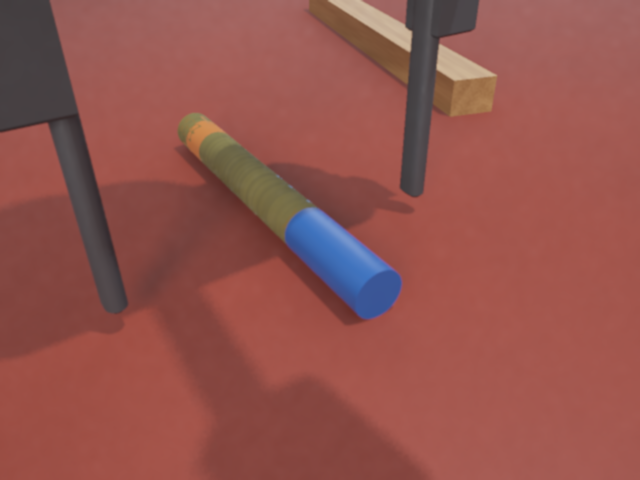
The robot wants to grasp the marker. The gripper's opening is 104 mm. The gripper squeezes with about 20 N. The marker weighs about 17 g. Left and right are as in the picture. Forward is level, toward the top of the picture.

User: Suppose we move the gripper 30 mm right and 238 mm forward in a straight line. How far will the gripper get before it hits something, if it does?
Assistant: About 84 mm
